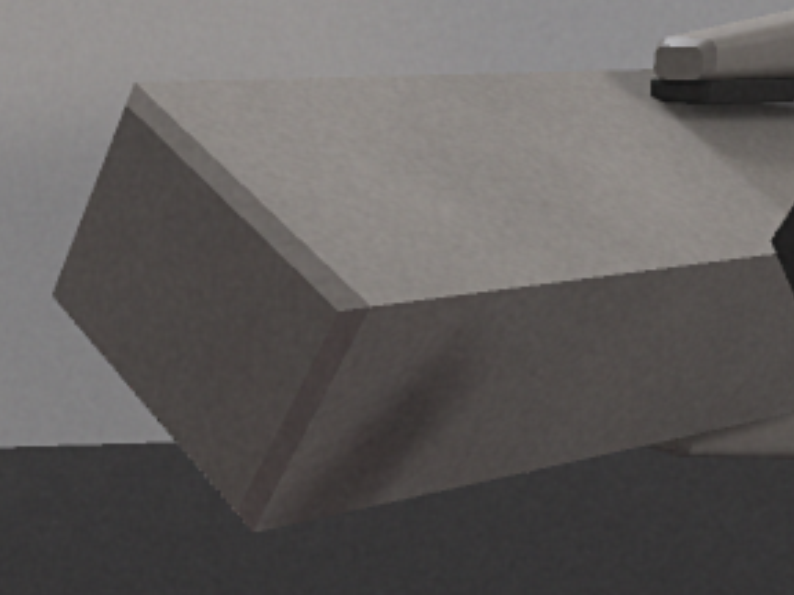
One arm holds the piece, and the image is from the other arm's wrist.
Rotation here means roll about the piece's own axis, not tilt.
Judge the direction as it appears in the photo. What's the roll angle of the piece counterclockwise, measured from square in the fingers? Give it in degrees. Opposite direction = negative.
-29
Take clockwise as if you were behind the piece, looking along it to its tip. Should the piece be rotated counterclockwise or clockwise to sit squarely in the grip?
Clockwise
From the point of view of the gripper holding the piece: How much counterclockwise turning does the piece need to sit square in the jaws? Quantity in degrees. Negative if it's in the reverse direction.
-29
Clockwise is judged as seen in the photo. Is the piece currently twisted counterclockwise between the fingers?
No
